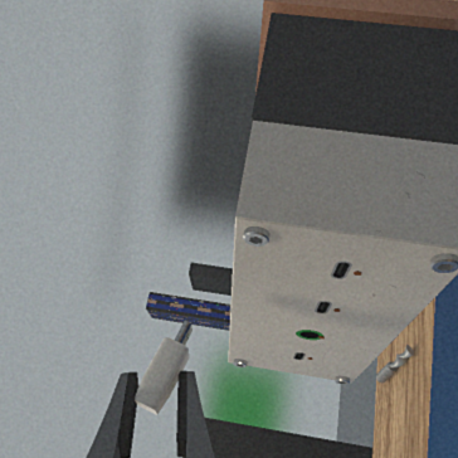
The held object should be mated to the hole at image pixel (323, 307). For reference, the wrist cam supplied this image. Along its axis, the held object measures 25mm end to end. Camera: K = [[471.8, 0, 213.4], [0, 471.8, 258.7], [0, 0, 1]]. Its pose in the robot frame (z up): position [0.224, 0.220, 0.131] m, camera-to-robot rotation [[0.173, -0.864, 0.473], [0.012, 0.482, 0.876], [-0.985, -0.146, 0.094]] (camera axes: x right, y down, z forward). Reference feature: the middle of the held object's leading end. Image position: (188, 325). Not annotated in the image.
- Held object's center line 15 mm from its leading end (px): (164, 372)
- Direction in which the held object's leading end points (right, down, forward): [0.43, -0.80, 0.41]
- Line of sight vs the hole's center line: 66°
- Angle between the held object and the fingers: 43°
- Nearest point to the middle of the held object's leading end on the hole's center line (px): (319, 352)
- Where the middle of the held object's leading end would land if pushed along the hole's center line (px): (198, 281)

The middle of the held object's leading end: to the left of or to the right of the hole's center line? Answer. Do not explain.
Left

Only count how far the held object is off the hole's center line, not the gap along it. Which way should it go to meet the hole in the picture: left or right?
Right

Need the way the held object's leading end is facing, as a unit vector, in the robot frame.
[0.96, -0.02, -0.27]

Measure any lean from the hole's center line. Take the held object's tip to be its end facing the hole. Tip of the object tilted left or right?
Right

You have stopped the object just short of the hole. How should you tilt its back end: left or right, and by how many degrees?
Right, 15°

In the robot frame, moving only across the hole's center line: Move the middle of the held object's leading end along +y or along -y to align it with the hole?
+y

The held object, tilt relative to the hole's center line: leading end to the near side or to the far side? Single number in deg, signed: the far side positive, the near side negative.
-1

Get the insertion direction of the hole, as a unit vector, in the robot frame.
[1.00, 0.00, 0.00]

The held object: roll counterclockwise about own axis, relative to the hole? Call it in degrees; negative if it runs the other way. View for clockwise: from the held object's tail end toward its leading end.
-2

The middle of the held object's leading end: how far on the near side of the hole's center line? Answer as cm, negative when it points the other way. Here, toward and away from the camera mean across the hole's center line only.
+0.51

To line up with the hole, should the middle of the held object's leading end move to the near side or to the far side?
Far side

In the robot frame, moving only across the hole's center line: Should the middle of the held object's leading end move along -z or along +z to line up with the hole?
-z
